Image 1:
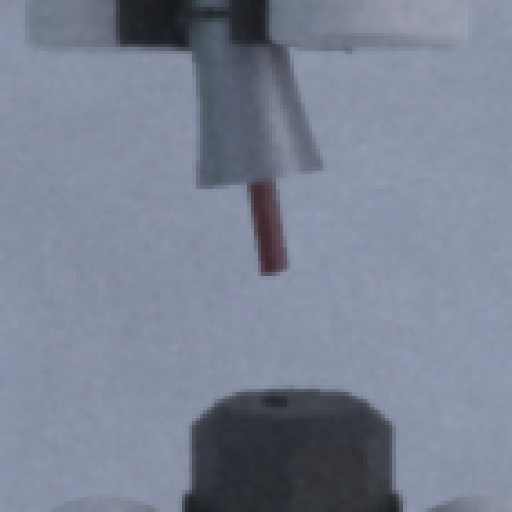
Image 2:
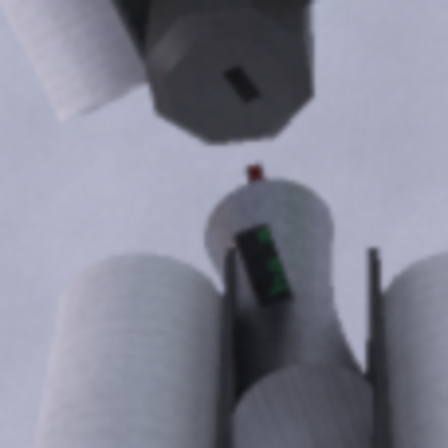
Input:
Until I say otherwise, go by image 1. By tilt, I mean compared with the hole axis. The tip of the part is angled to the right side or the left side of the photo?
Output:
It is angled to the right side.
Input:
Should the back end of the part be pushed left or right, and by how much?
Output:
Right, 9°
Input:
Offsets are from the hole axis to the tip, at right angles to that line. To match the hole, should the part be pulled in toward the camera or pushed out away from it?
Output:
Pulled in
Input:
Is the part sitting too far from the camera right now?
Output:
Yes
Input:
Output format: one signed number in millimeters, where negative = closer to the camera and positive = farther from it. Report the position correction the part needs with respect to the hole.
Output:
-3.6
